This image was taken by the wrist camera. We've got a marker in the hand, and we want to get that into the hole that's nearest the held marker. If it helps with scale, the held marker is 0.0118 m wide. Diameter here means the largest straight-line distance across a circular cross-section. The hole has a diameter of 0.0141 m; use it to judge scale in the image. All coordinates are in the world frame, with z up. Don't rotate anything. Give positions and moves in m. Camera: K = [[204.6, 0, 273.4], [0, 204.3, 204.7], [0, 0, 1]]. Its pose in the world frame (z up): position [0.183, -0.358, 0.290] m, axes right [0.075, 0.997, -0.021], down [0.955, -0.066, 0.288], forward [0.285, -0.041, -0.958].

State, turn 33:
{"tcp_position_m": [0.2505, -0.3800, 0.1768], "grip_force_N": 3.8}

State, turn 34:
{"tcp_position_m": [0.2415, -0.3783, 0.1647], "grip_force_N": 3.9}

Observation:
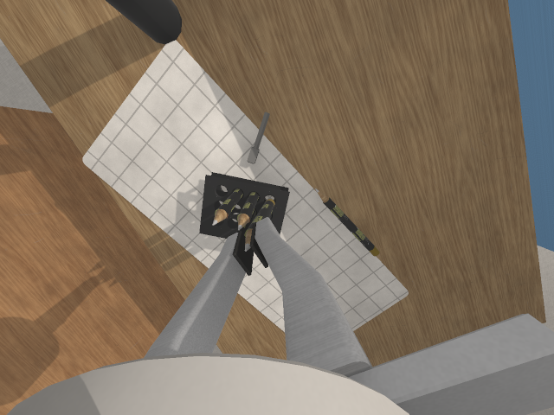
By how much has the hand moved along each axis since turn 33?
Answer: [-0.0090, 0.0017, -0.0121]
